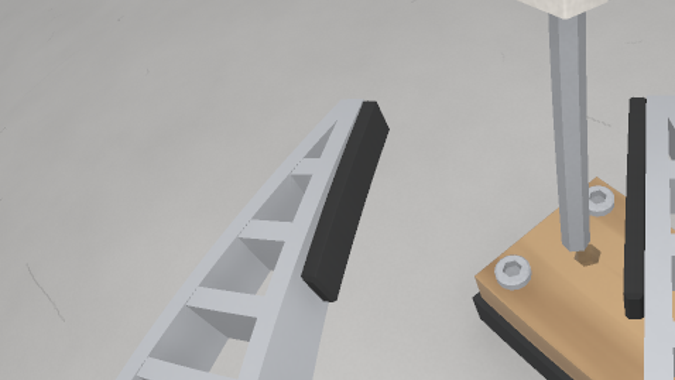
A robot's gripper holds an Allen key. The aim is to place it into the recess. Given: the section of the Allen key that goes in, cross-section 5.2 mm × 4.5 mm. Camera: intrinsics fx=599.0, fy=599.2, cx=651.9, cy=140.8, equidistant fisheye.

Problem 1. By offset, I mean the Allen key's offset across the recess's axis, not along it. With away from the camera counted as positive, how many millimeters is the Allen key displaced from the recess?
-2.3 mm
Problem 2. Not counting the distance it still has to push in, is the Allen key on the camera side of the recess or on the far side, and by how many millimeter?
On the camera side, 2.3 mm.
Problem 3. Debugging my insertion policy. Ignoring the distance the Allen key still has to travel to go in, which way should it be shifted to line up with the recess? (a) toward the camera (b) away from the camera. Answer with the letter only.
b
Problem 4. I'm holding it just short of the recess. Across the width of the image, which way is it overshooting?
To the left.
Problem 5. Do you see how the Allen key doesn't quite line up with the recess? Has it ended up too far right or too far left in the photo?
It's ended up too far left.
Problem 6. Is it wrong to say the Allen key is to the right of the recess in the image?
Yes
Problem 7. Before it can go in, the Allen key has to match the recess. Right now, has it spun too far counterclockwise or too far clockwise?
clockwise
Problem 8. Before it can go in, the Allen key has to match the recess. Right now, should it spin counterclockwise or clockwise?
counterclockwise
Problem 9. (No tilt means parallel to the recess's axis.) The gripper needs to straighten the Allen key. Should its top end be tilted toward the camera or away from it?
toward
